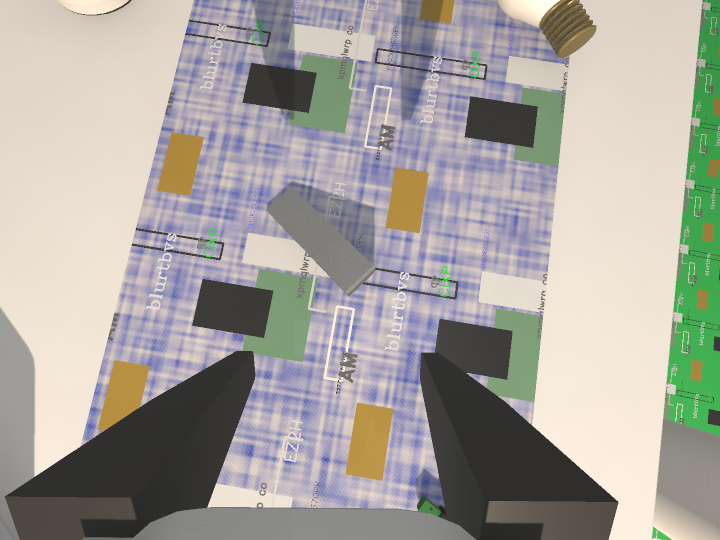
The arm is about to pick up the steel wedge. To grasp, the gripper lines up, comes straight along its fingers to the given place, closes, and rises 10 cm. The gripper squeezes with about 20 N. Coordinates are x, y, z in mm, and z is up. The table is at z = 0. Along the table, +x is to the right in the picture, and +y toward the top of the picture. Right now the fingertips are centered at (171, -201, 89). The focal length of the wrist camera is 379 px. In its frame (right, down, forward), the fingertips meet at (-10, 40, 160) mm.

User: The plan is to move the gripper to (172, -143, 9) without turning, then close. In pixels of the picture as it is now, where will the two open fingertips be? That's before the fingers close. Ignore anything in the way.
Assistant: (293, 259) and (400, 260)

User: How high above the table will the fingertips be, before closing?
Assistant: 9 mm

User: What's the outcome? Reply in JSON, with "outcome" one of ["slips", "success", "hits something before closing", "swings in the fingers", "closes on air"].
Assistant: {"outcome": "success"}

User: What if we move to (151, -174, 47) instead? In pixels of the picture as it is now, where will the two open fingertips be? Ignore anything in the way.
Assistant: (241, 304) and (370, 305)

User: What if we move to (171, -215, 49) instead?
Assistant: (275, 382) and (409, 383)
